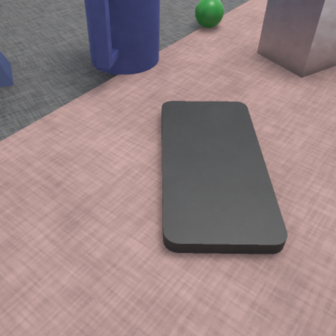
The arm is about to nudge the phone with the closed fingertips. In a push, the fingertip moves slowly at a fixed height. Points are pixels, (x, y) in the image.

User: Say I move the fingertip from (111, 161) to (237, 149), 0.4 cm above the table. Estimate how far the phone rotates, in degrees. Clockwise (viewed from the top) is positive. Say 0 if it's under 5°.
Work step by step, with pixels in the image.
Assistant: In the image, it goes mostly right.
The center of mass is at (212, 162).
The push's line passes above the center of mass.
Pushing right, above the center of mass, turns it clockwise.
Answer: 26
